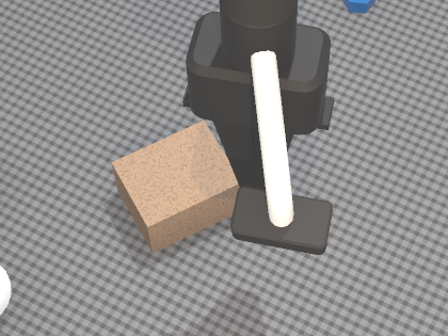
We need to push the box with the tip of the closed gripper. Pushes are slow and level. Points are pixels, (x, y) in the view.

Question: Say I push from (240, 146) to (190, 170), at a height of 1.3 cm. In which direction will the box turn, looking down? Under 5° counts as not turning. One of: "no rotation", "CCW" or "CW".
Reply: CCW
